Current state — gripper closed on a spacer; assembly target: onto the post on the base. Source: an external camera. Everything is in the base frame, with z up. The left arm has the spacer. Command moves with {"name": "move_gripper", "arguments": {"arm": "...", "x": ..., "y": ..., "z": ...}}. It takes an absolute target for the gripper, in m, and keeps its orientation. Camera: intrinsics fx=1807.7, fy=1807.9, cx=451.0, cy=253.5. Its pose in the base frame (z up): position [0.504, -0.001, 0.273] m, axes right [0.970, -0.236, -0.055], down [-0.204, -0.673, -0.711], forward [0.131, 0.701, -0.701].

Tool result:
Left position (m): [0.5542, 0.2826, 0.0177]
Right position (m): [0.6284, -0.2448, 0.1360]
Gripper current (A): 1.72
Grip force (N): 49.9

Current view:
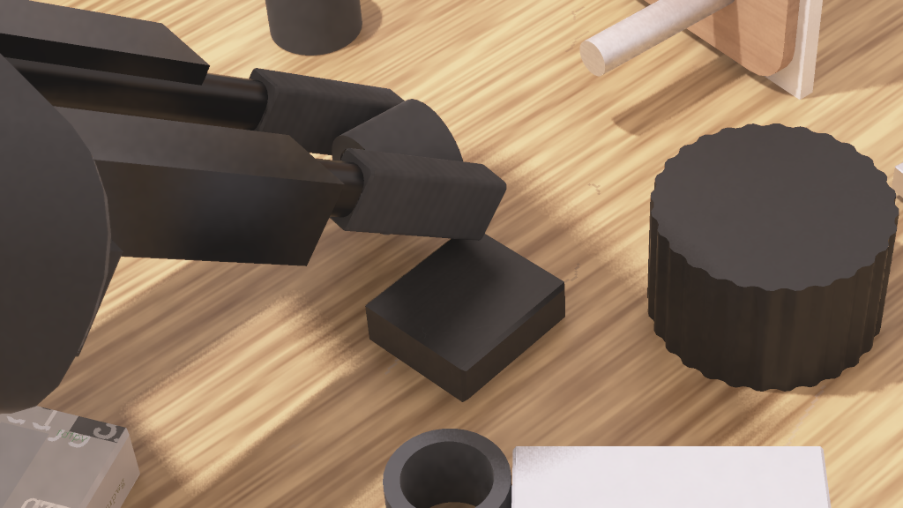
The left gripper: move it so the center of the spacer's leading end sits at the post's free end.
{"name": "move_gripper", "arguments": {"arm": "left", "x": 0.5950, "y": 0.3016, "z": 0.0174}}

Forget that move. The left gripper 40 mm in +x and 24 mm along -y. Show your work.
Now at [0.5542, 0.2826, 0.0177]
Move by [0.0400, -0.0240, 0.0000]
x: 0.5542 + 0.0400 = 0.5942
y: 0.2826 - 0.0240 = 0.2586
z: 0.0177 + 0.0000 = 0.0177
Answer: {"name": "move_gripper", "arguments": {"arm": "left", "x": 0.5942, "y": 0.2586, "z": 0.0177}}
